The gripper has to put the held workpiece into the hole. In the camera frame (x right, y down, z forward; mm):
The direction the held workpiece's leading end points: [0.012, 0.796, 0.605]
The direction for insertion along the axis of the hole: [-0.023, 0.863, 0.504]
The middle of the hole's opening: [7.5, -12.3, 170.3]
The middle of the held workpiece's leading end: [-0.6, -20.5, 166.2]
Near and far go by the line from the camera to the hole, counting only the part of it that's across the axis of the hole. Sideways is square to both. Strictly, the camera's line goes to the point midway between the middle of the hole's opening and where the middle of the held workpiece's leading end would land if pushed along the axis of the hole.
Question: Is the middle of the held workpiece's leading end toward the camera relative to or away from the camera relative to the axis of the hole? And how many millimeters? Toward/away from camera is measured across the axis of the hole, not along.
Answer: 0.4 mm away
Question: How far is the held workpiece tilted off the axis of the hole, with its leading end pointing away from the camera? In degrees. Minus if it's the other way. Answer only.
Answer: 7
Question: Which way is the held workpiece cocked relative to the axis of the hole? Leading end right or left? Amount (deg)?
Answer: 2° right
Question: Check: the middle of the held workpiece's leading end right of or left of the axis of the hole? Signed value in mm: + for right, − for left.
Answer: -8.3
